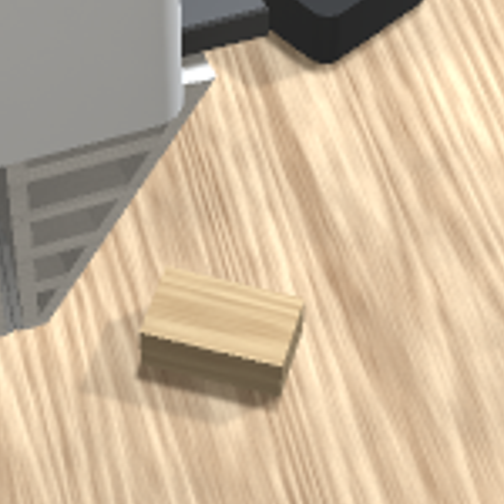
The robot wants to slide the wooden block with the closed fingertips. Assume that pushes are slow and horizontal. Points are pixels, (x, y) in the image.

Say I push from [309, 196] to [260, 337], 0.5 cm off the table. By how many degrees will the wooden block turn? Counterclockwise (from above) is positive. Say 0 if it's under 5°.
-38
